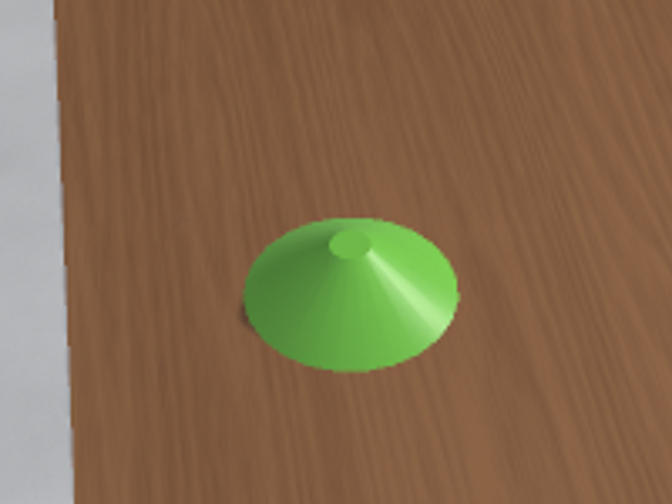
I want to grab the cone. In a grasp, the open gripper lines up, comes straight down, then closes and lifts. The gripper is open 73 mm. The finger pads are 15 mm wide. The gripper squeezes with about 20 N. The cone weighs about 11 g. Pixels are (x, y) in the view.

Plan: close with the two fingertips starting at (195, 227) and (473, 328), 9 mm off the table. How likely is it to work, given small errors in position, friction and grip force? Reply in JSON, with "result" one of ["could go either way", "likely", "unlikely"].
{"result": "unlikely"}
